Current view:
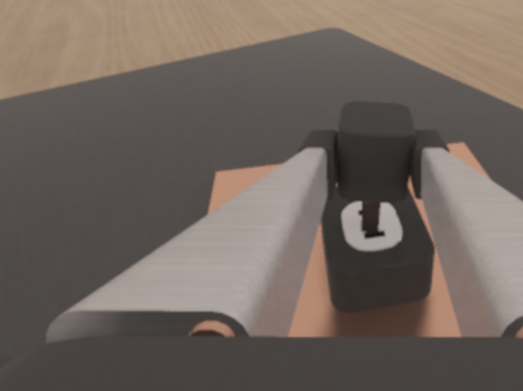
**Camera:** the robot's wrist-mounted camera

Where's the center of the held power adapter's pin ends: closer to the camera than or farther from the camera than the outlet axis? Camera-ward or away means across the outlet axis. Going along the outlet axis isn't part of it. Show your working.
Bottom at (369, 220), outlet at (371, 222)
Gap along the axis ≈ 4.0 mm
Pushed straight in, it lands at (369, 227)
Its miss has a component of 5.1 px closer to the camera
Scale that way ≈ 1.87 px/mm
Offset = 5.1 / 1.87 = 2.7 mm
Final answer: closer
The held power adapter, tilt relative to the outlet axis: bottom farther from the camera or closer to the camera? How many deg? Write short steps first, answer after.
Bottom at (369, 220)
30 mm back along its center line: (374, 151)
If it were straight, that would be at (368, 153)
The difference has a component of 2.1 px farther from the camera
At about 1.65 px/mm, that's 2.1 / 1.65 = 1.3 mm
Its tail end leans asin(1.3 / 30) = 2° that way, so its bottom points closer to the camera
Final answer: closer, 2°
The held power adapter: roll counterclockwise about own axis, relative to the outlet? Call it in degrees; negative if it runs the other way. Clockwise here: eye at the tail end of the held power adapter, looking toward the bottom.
-12
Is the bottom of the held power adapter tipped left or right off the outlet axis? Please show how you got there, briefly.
Bottom at (369, 220)
30 mm back along its center line: (374, 151)
If it were straight, that would be at (368, 153)
The difference has a component of 5.4 px right
At about 2.93 px/mm, that's 5.4 / 2.93 = 1.8 mm
Its tail end leans asin(1.8 / 30) = 3° that way, so its bottom points left
Final answer: left
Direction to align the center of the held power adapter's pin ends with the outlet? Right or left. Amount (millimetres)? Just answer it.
right, 0.6 mm
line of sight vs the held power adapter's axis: 50°
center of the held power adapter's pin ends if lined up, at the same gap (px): (371, 214)
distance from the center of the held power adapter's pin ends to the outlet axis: 2.8 mm
